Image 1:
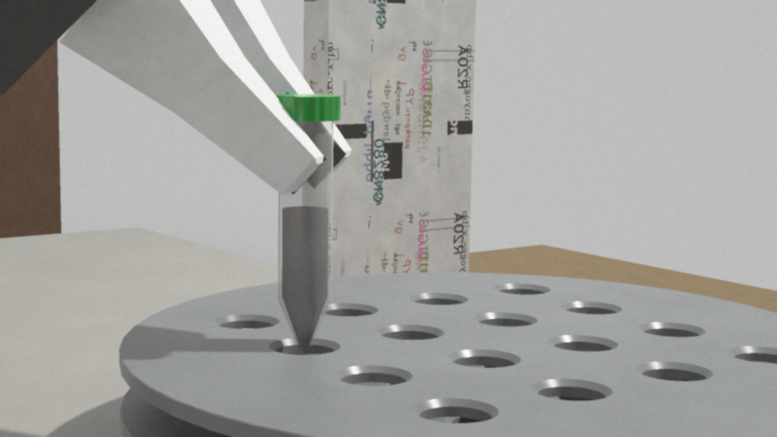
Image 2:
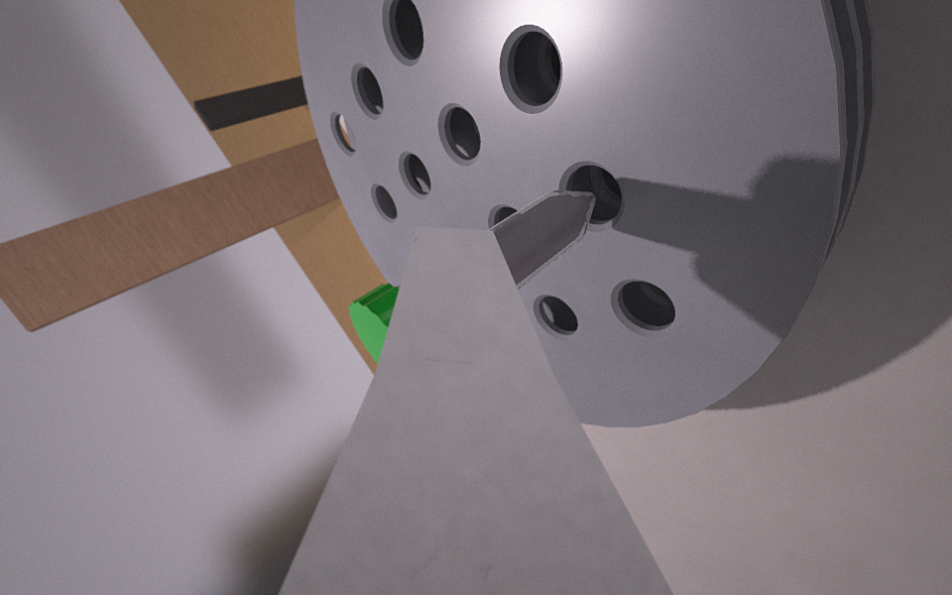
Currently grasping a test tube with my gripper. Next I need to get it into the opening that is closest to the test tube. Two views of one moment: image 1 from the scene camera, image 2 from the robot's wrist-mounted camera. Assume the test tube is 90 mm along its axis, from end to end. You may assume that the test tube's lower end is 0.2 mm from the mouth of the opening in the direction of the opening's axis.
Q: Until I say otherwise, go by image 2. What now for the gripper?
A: It's lined up and straight, so push it straight in.
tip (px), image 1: (304, 345)
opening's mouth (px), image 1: (304, 346)
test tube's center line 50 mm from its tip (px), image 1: (305, 208)
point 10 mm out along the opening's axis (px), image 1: (304, 319)
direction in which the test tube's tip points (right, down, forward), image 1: [-0.02, 0.99, 0.15]
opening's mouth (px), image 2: (589, 198)
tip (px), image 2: (589, 198)
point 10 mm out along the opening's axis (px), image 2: (573, 209)
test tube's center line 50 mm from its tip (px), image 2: (494, 265)
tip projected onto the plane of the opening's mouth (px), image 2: (589, 198)
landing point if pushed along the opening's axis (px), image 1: (304, 346)
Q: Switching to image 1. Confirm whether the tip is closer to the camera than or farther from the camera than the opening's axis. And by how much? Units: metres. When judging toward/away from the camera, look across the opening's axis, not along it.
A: 0.000 m
